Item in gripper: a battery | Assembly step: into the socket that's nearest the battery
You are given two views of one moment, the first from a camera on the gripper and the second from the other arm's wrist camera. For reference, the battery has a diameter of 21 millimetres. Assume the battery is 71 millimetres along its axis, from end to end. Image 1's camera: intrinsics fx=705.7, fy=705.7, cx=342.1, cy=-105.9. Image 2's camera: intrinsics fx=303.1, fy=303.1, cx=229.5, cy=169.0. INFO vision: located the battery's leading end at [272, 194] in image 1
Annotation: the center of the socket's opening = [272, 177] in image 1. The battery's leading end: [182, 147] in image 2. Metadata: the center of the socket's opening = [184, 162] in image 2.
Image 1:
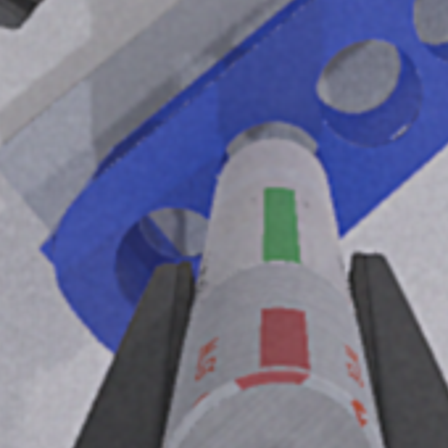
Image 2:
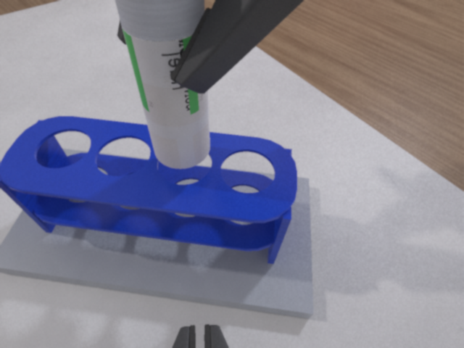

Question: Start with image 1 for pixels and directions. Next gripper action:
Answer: It's lined up and straight, so push it straight in.

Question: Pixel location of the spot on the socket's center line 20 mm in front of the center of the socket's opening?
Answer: [272, 218]

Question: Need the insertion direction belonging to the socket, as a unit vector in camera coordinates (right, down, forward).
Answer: [-0.10, 0.04, 0.99]

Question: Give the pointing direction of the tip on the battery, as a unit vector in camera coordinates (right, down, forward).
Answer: [-0.10, 0.04, 0.99]

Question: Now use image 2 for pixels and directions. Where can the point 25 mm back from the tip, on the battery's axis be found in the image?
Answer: [174, 95]

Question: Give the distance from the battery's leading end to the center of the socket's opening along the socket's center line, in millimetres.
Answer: 8.9

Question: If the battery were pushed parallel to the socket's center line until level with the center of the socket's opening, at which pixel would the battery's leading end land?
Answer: [184, 162]

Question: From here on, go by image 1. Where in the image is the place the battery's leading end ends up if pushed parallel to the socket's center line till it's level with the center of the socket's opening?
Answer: [272, 177]
